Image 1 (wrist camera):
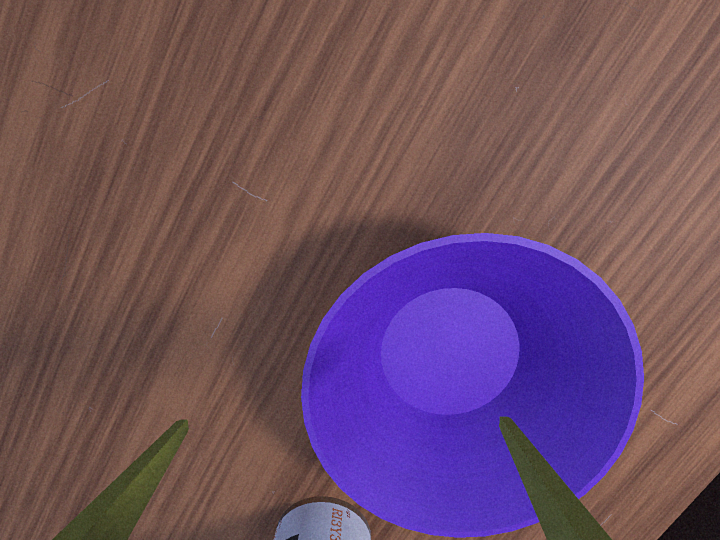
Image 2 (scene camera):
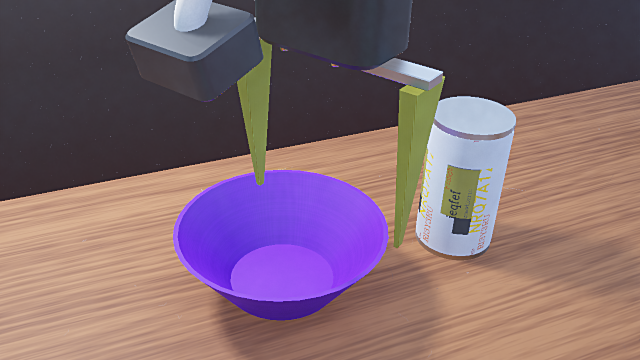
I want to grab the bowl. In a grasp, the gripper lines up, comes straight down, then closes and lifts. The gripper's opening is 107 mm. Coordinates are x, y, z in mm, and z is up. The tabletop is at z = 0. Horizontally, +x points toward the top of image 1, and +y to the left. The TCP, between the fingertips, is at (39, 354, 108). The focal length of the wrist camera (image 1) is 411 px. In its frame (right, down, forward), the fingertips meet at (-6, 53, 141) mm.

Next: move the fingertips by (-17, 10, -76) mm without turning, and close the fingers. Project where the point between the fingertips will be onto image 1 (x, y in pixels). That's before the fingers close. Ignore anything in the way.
(331, 364)

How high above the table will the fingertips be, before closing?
32 mm

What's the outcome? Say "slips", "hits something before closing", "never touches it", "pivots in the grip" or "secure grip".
pivots in the grip
